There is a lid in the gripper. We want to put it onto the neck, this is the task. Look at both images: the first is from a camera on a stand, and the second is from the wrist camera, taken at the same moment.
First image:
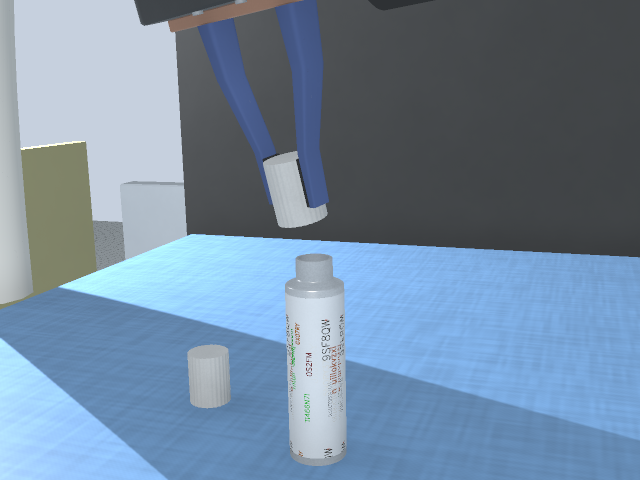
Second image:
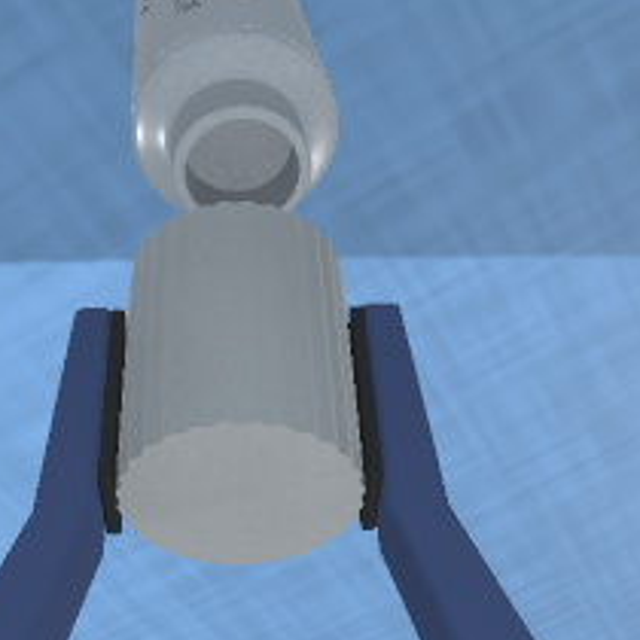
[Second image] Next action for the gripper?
Swing the lid's rear end 4.4 deg right and 12.1 deg towards the camera, pivoting on its leading end. Shift the lid 2.6 mm right and 4.4 mm towards the camera. Then guide it straight on.
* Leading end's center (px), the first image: (302, 218)
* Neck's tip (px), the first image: (313, 257)
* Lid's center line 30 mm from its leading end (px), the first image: (288, 159)
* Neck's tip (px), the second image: (242, 171)
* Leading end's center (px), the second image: (236, 281)
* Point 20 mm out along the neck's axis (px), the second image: (254, 248)
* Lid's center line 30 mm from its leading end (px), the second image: (240, 493)
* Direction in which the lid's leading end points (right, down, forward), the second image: [0.00, -0.73, 0.69]
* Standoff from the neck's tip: 19.5 mm
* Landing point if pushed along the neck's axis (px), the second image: (226, 204)
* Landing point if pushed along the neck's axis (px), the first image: (303, 258)

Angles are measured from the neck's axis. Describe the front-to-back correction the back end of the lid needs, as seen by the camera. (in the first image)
Leaning away from the camera

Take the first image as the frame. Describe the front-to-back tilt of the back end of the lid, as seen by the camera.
Leaning toward the camera
